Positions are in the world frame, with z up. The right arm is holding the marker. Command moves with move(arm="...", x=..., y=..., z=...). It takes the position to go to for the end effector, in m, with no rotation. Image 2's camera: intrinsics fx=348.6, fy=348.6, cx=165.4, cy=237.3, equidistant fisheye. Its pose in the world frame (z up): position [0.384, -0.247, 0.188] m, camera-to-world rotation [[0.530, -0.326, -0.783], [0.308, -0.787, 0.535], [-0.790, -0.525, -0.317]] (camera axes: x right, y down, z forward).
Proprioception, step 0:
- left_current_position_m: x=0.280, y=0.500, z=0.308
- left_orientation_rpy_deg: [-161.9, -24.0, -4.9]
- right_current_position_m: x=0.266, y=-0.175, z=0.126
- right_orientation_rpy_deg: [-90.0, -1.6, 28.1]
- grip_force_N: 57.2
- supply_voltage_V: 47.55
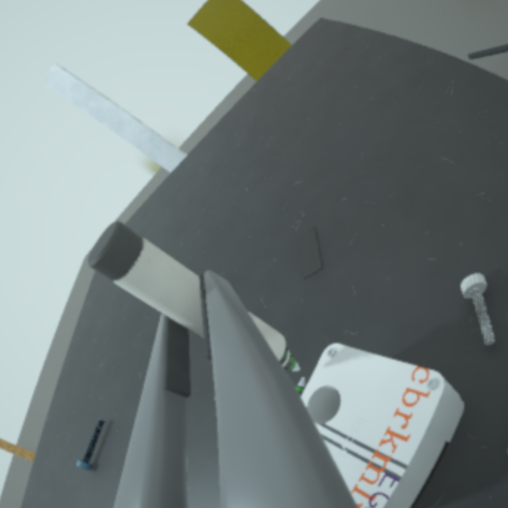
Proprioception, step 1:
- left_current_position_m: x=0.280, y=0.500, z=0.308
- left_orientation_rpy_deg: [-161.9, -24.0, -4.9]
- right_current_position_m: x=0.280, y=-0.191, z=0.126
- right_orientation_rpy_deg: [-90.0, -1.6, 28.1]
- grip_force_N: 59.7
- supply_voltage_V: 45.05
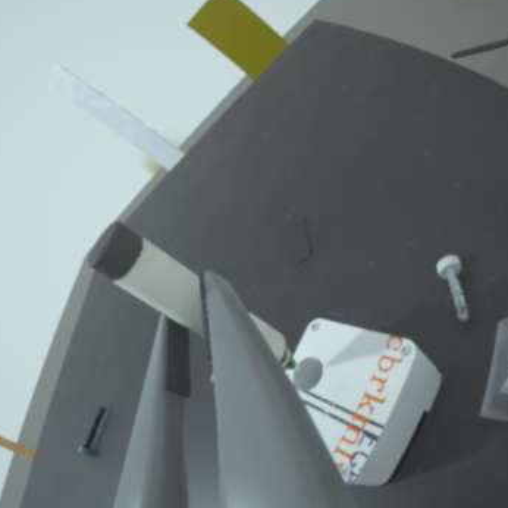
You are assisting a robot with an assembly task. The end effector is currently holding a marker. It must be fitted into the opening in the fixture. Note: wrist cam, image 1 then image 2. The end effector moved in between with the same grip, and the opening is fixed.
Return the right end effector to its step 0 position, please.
move(arm="right", x=0.266, y=-0.175, z=0.126)
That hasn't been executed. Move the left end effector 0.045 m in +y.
move(arm="left", x=0.280, y=0.545, z=0.308)
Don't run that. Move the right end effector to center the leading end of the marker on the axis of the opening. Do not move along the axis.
move(arm="right", x=0.279, y=-0.190, z=0.126)
